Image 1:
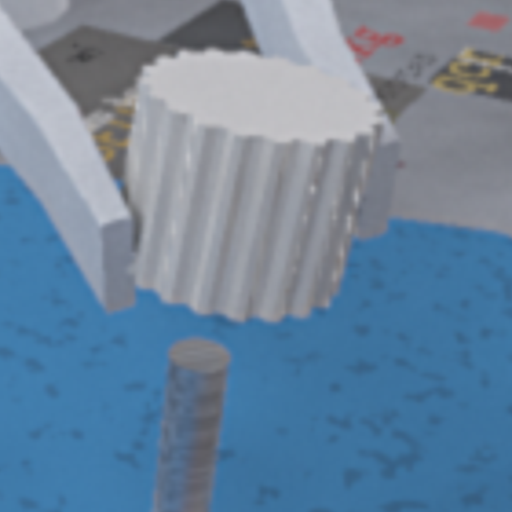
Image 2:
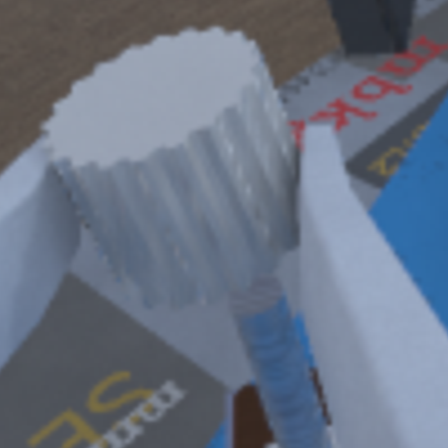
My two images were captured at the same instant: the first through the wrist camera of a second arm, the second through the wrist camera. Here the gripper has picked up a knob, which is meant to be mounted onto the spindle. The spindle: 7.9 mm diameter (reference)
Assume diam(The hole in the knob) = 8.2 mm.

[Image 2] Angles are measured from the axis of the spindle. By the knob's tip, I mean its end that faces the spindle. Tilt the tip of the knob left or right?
Left
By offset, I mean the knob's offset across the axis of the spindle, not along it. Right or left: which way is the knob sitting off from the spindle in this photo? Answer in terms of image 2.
left
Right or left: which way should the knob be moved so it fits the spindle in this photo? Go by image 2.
right
